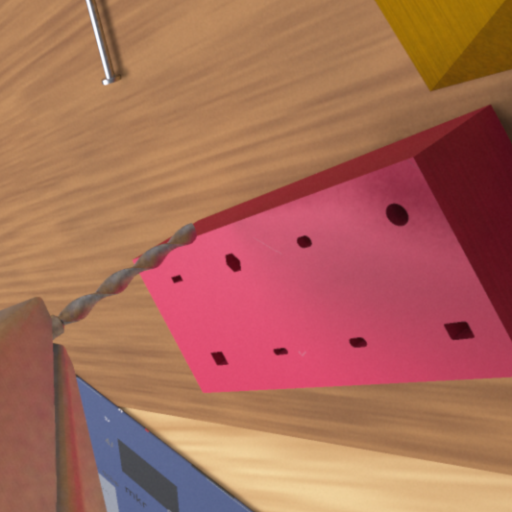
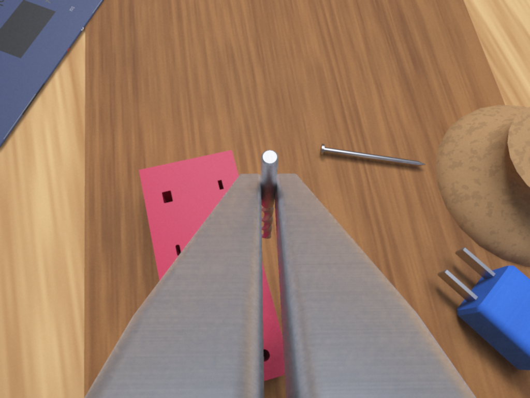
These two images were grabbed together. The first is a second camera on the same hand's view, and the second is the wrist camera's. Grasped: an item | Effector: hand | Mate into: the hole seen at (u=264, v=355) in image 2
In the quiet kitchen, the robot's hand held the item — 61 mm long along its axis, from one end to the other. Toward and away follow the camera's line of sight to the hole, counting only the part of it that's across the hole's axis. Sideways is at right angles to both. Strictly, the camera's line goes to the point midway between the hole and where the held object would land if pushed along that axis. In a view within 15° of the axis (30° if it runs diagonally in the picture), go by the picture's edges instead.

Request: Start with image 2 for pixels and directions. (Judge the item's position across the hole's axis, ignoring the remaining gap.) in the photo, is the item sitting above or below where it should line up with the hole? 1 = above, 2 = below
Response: 1

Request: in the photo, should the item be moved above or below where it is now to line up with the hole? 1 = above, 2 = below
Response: 2

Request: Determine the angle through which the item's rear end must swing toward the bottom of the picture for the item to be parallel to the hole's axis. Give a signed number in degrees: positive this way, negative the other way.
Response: 1

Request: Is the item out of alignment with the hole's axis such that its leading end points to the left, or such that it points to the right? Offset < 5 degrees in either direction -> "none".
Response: none

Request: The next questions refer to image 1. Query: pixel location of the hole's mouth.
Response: [397, 214]

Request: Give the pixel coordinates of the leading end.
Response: [193, 231]

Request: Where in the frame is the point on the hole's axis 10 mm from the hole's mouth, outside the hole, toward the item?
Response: [359, 242]

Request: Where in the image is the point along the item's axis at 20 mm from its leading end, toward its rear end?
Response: [116, 283]

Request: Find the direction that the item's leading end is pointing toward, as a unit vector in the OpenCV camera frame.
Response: [0.74, -0.45, 0.49]

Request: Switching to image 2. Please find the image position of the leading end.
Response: [265, 236]

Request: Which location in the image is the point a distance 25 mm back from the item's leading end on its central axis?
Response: [267, 212]

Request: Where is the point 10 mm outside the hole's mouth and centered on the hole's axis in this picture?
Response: [265, 355]

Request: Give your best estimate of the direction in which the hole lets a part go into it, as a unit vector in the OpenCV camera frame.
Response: [-0.06, 0.35, 0.94]

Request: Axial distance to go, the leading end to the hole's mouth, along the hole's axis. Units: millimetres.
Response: 8.8 mm

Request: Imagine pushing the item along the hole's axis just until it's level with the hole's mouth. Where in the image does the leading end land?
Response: [264, 242]

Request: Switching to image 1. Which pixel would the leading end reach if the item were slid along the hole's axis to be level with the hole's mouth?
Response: [223, 212]

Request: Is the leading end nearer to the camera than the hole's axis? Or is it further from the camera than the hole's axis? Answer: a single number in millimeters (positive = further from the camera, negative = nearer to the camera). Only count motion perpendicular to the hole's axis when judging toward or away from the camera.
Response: 34.7

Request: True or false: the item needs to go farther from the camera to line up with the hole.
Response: False
